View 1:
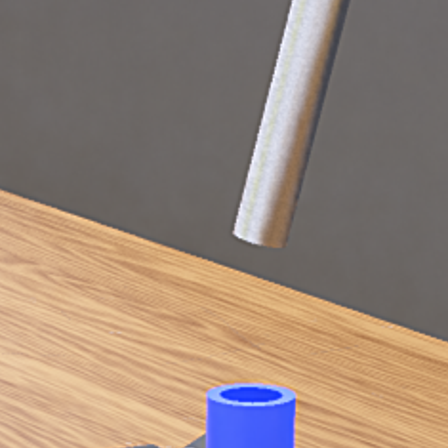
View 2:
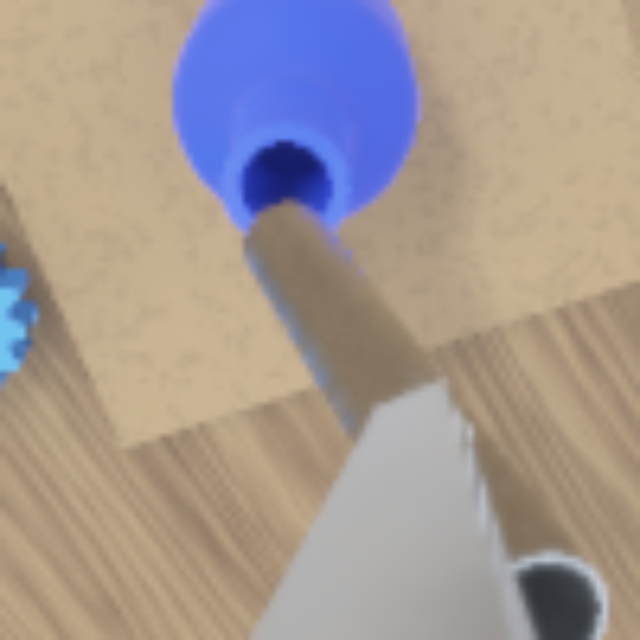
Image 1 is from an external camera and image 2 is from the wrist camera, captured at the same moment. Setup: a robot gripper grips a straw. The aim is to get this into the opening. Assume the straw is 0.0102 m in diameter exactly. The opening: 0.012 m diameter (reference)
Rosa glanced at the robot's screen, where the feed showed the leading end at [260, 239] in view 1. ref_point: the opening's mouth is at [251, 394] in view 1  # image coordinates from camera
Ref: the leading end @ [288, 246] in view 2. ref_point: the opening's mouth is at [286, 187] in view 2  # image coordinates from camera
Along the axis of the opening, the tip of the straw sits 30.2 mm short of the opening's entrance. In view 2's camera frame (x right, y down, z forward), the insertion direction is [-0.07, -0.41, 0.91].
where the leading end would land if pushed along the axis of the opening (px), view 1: [256, 394]
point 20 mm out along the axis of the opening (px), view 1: [253, 292]
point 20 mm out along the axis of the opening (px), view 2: [281, 227]

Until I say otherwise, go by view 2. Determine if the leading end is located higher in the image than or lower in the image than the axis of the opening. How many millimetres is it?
higher, 0.6 mm
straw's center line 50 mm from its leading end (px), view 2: [399, 411]

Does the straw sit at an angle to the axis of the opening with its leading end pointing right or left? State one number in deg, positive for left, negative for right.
13

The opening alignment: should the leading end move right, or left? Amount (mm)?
left, 1.1 mm

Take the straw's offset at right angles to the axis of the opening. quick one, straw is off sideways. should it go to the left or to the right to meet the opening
to the left

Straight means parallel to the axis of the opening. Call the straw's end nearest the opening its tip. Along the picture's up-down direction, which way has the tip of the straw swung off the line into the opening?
Upward
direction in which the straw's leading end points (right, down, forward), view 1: [-0.28, 0.94, 0.20]
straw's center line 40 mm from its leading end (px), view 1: [312, 35]
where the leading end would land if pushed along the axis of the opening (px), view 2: [294, 182]
